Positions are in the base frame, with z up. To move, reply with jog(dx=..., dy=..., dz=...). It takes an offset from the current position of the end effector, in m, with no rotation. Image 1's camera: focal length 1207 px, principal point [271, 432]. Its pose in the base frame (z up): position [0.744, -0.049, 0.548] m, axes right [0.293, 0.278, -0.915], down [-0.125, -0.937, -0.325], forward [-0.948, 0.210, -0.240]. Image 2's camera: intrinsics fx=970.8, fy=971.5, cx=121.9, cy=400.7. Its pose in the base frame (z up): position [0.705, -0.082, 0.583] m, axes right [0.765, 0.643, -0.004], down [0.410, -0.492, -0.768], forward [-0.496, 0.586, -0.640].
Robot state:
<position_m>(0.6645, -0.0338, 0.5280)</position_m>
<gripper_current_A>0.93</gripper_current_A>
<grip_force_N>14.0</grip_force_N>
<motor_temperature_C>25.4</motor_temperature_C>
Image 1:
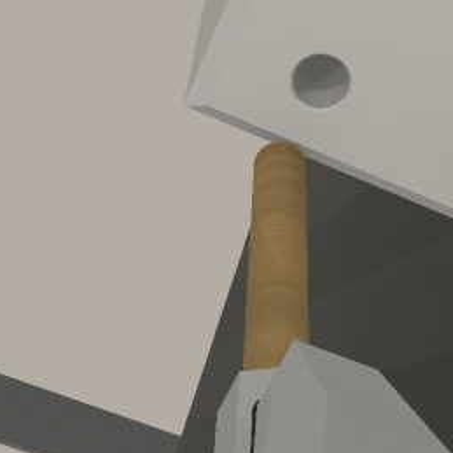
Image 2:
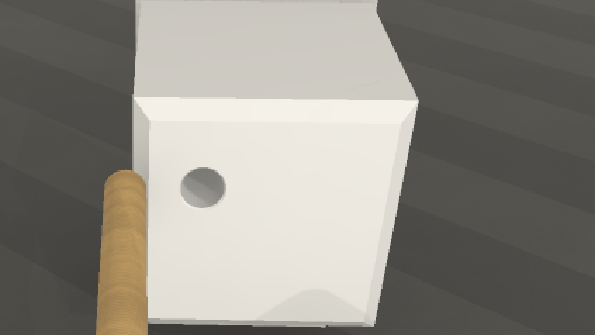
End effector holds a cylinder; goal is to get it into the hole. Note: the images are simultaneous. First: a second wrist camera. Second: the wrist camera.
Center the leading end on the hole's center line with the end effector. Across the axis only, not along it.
jog(dx=0.0073, dy=0.0056, dz=0.0000)
